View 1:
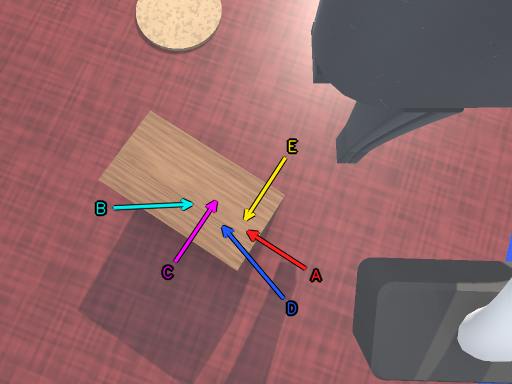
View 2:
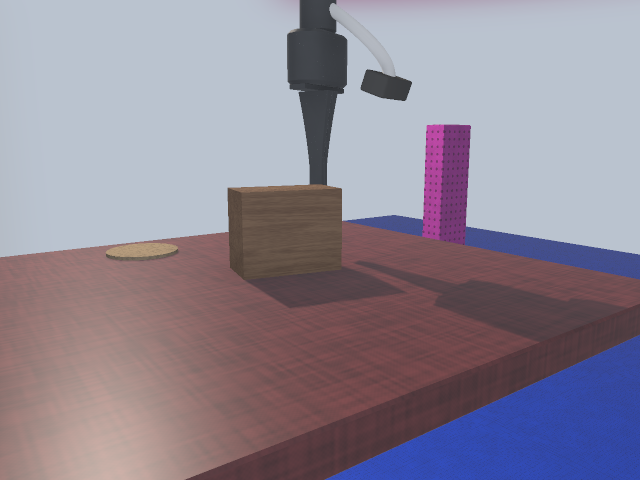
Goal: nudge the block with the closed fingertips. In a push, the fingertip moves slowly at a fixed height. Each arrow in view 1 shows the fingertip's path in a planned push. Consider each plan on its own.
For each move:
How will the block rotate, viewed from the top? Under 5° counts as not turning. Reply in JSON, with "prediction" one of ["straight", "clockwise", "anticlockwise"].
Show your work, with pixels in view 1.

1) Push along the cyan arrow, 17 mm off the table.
Center of mass: (201, 198)
Path: (114, 207) to (190, 204)
Looking along the push, its line passes 1 mm left of the center of mass.
The fingertip meets that side 55° from head-on, so it slides along it, and the force ends up left of the center of mass.
That turns it clockwise.
Answer: {"prediction": "clockwise"}

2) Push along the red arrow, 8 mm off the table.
Center of mass: (201, 198)
Path: (304, 268) to (248, 232)
Looking along the push, its line passes 1 mm right of the center of mass.
That leaves almost no lever to turn it.
Answer: {"prediction": "straight"}
